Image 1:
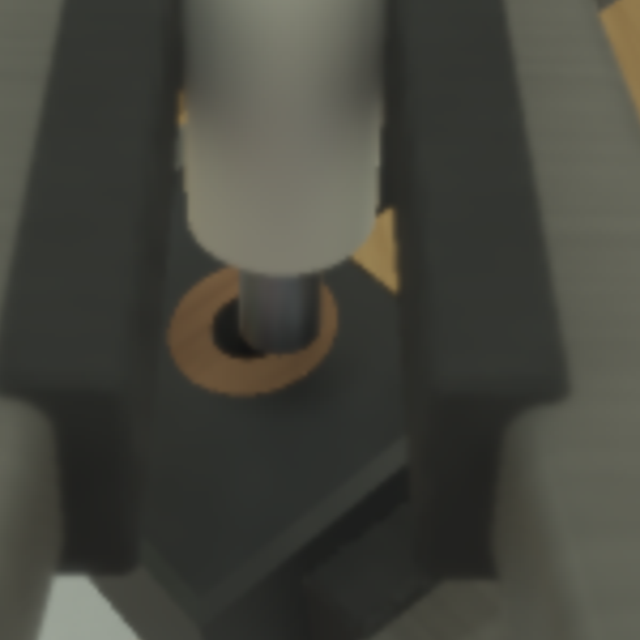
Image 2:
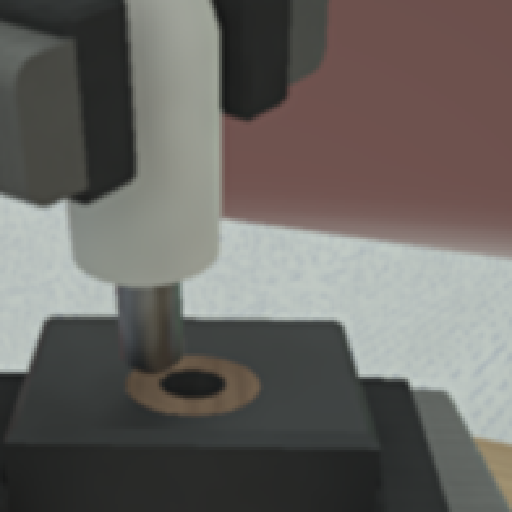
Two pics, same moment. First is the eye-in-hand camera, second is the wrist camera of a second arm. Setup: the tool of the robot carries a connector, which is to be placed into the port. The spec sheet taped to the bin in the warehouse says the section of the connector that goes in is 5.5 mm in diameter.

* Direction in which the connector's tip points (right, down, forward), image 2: [0.01, 0.78, 0.63]
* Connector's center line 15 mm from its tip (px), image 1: [282, 160]
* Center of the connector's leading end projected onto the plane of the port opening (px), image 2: [152, 383]
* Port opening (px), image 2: [192, 384]
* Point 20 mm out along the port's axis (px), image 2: [196, 156]
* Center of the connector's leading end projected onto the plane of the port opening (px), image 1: [284, 354]
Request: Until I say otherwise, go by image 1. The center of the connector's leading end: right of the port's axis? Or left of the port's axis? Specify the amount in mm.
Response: 1.7 mm right
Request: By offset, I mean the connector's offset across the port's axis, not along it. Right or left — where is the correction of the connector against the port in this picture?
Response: Left
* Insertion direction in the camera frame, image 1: [0.14, 0.78, 0.61]
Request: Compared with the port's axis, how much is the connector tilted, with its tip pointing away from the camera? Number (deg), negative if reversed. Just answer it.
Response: -3
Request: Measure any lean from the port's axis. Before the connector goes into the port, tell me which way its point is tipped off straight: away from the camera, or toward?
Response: Toward
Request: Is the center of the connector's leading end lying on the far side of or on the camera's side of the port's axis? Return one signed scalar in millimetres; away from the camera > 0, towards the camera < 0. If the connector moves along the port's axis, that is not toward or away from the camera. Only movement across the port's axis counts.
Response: -3.1
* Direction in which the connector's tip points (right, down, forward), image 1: [-0.01, 0.84, 0.55]
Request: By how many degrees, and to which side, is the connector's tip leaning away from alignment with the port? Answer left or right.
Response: 9 degrees, left
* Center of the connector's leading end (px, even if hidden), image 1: [280, 333]
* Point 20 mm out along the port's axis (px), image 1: [203, 114]
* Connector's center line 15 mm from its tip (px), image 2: [143, 203]
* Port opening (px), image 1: [253, 325]
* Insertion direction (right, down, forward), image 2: [-0.02, 0.87, 0.49]
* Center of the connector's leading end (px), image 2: [152, 361]
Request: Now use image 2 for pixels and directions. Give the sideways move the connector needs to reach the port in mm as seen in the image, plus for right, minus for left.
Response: +3.5 mm
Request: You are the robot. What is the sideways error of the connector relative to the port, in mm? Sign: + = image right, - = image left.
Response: -3.5 mm
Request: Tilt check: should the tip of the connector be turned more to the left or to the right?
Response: left
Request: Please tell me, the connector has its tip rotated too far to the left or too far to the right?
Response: Too far to the right.
